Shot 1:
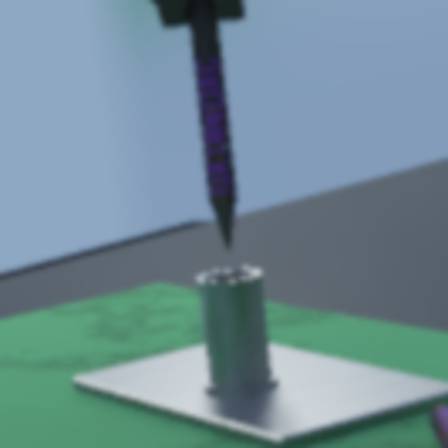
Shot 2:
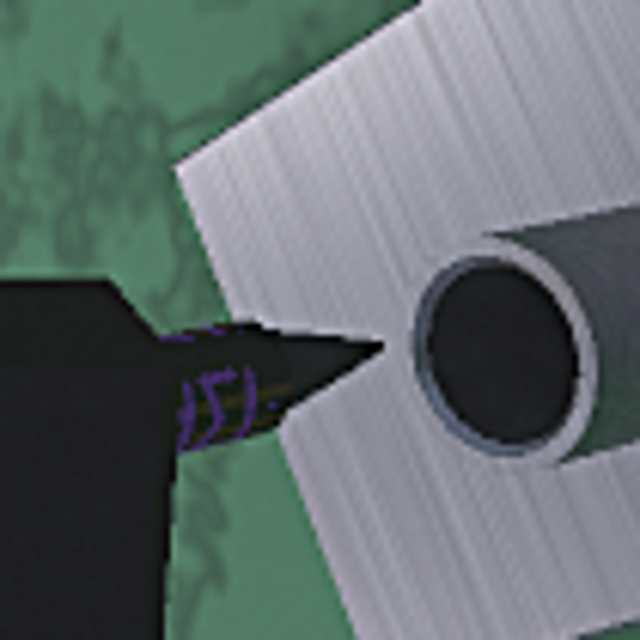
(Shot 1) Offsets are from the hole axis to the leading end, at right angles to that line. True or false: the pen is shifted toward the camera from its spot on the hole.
False

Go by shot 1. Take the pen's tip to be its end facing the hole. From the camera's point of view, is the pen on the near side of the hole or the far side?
The far side.

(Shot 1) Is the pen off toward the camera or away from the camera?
away from the camera
